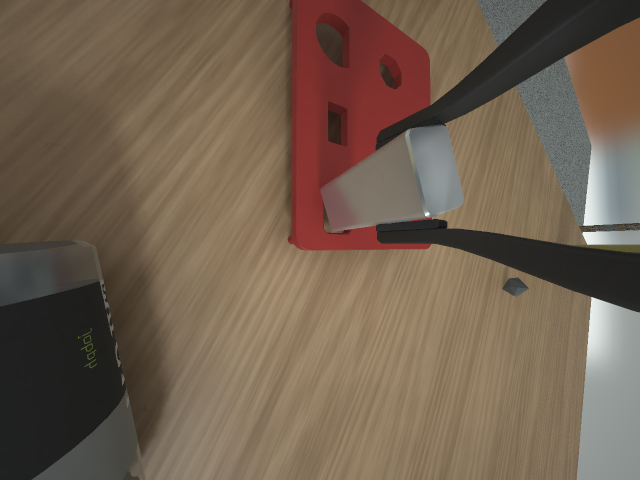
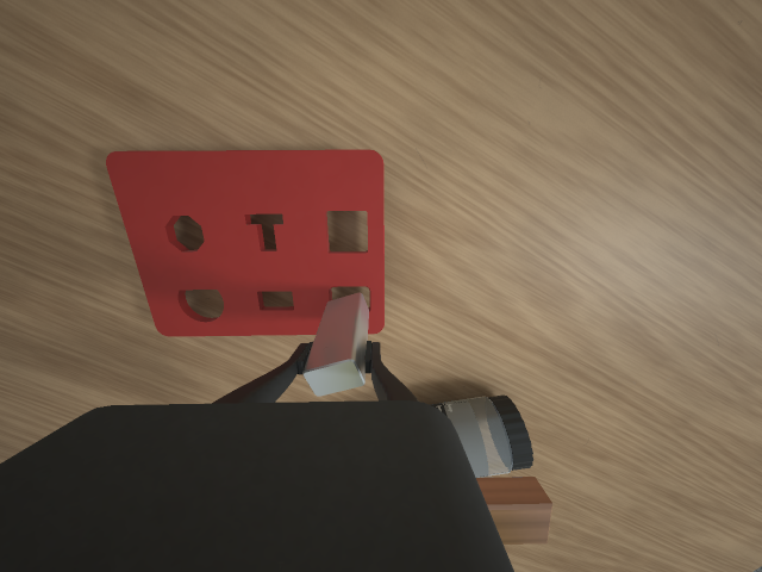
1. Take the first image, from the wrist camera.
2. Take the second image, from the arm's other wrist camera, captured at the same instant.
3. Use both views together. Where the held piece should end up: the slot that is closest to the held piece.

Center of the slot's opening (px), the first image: (338, 210)
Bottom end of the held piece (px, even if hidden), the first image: (338, 206)
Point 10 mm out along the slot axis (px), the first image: (350, 206)
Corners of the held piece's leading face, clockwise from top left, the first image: (320, 188), (345, 183), (356, 223), (332, 231)
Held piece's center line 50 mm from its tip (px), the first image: (424, 174)
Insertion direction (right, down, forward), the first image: [-0.51, 0.02, 0.86]
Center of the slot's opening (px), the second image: (350, 300)
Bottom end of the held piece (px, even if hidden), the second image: (348, 307)
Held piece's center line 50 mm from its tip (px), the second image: (335, 371)
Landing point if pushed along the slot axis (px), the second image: (349, 304)
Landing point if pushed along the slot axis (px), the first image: (333, 208)
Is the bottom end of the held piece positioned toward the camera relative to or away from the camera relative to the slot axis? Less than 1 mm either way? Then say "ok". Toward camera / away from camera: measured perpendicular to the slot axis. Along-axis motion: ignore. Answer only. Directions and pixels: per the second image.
Away
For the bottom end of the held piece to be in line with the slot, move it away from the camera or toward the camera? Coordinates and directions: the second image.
Toward
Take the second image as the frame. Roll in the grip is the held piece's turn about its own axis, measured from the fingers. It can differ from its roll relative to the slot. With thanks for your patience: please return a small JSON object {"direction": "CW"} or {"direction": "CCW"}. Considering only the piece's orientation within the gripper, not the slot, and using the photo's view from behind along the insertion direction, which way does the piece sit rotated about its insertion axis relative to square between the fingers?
{"direction": "CCW"}
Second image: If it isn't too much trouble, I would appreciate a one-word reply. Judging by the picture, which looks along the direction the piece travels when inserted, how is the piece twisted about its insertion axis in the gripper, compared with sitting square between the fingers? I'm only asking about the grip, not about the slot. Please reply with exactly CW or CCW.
CCW
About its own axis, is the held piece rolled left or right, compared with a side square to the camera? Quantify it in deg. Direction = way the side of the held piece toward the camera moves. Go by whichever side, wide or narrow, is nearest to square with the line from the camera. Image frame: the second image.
Left, 31°
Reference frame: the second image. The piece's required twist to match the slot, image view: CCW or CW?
CW
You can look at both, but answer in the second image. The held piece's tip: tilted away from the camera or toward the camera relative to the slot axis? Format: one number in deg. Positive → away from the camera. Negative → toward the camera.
-8
